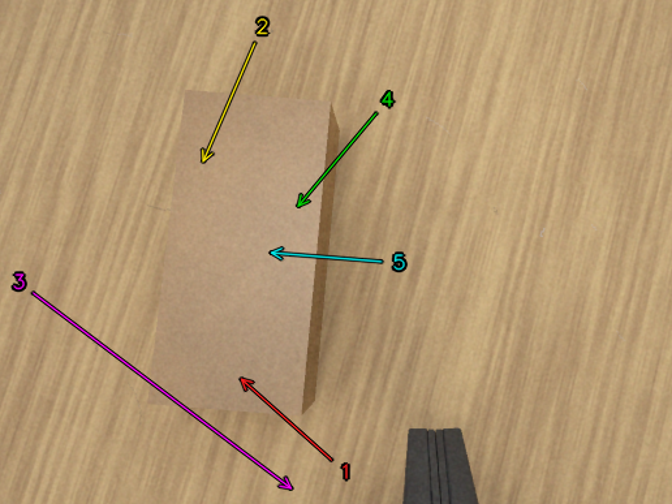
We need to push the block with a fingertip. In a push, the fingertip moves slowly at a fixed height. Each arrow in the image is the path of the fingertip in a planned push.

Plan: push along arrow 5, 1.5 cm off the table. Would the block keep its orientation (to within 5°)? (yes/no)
yes
